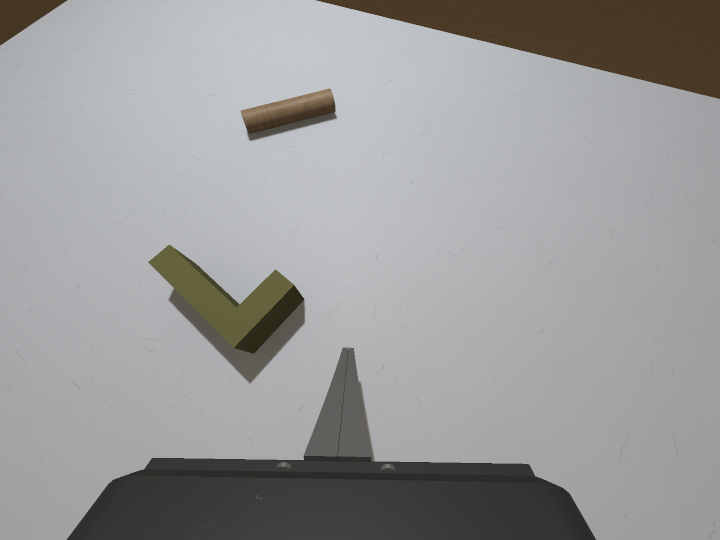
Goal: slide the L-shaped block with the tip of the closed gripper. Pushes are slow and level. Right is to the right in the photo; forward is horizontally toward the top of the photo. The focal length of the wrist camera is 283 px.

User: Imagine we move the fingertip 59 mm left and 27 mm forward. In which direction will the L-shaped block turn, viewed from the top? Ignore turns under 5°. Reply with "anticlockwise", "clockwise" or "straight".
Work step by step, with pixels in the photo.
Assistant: The push goes from (348, 355) to (251, 309).
In the photo, it goes mostly left.
The center of mass is at (228, 300). Projected to the push's height, it's at (222, 296).
The push's line passes through the center of mass.
Pushing left, through the center of mass, slides it with almost no turn.
Answer: straight

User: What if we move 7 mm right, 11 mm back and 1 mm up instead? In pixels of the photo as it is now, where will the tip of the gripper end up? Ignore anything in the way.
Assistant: (361, 376)

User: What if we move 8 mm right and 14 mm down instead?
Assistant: (363, 357)

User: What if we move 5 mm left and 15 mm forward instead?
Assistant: (341, 329)

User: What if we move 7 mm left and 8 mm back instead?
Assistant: (335, 370)

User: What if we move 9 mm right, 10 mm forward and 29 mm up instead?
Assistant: (364, 328)
